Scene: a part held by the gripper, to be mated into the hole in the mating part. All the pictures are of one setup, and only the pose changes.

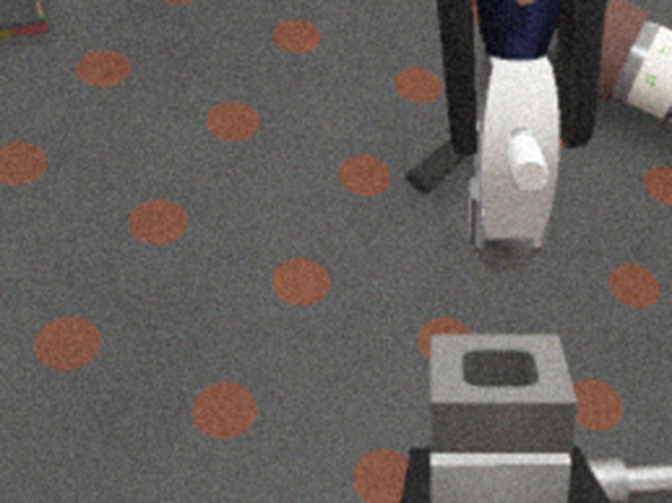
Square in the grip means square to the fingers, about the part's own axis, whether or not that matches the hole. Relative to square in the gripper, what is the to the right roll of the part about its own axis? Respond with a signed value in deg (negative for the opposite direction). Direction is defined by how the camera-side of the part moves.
0
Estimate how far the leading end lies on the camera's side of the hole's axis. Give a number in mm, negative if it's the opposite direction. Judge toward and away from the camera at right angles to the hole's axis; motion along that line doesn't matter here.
-0.1
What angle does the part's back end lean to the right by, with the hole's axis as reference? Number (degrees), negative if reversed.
0
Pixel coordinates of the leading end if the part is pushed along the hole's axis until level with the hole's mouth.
(499, 366)
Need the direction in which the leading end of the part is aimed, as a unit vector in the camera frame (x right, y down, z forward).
[-0.01, 0.87, 0.50]
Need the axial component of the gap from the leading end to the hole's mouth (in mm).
14.4 mm

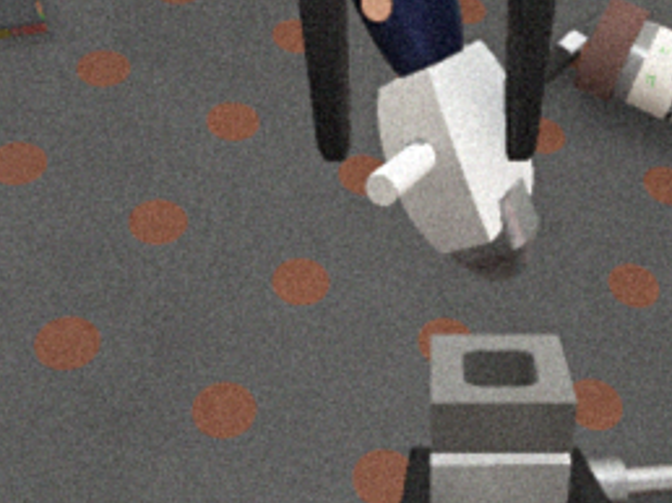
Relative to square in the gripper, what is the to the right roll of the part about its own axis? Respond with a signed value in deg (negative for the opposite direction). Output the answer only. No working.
-23
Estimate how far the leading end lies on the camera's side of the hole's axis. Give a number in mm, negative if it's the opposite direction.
4.7
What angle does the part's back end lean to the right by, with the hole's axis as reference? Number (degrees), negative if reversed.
-22
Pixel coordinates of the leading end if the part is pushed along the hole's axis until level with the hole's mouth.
(502, 385)
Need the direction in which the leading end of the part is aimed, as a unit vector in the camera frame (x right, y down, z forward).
[0.36, 0.86, 0.37]
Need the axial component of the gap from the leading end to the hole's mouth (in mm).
15.4 mm

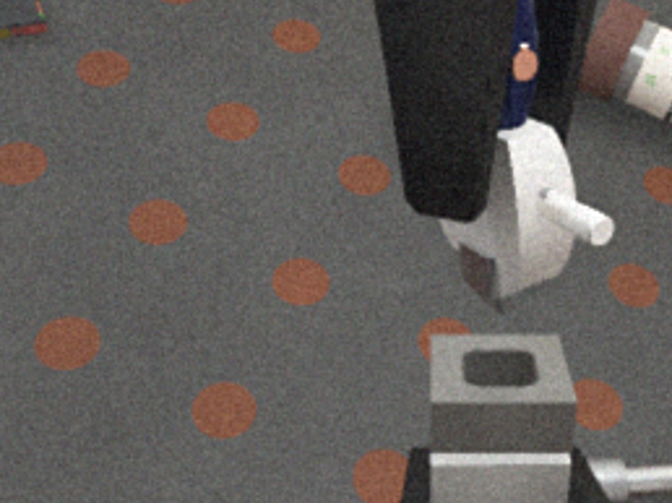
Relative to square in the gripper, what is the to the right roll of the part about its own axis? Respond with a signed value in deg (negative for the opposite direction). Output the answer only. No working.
-26
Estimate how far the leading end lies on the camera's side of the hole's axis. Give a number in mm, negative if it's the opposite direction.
-5.3
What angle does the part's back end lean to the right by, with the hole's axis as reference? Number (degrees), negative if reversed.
-6
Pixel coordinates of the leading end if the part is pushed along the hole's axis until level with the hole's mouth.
(503, 347)
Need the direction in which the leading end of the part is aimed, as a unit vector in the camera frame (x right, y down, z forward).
[0.11, 0.83, 0.55]
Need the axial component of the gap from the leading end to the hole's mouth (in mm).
6.6 mm

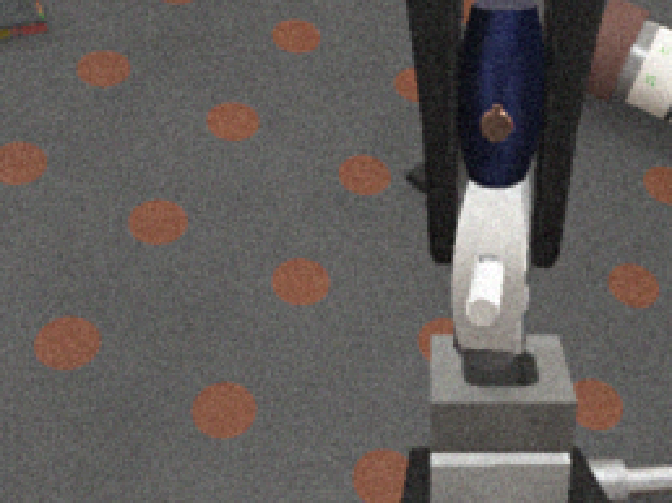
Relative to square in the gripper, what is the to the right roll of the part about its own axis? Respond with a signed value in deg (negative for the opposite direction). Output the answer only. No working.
-3
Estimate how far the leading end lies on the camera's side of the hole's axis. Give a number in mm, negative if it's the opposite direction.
2.4
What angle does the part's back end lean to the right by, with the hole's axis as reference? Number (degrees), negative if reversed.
0
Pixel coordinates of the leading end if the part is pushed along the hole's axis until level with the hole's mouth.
(488, 375)
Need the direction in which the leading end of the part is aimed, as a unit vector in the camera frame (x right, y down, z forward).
[-0.01, 0.87, 0.50]
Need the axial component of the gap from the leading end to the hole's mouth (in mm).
1.7 mm

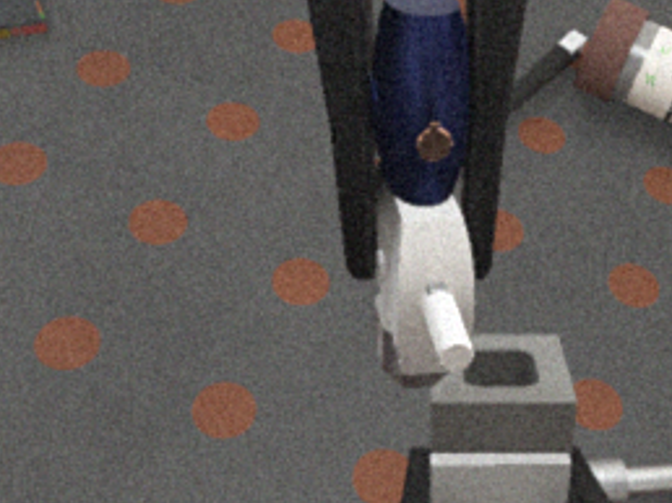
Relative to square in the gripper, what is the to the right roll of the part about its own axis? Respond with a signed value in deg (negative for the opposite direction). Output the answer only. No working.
10
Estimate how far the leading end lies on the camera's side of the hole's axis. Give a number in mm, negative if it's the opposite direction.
9.0
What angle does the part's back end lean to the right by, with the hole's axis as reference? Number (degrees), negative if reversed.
1
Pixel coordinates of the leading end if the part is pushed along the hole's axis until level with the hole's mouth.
(416, 401)
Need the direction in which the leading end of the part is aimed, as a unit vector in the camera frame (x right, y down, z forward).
[-0.03, 0.81, 0.59]
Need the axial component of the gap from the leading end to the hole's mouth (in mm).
3.5 mm

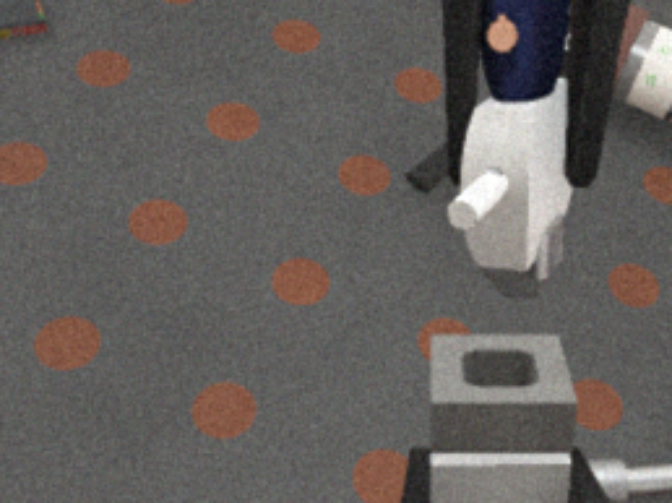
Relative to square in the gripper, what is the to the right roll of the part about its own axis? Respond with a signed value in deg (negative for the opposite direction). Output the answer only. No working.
-22
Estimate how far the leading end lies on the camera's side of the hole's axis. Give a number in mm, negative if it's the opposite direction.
-2.7
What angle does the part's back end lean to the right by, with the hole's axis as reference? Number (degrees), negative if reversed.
-3
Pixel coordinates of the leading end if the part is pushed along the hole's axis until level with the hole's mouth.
(517, 357)
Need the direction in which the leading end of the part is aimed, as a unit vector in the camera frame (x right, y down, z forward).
[0.04, 0.87, 0.50]
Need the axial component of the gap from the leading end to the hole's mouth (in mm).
9.6 mm
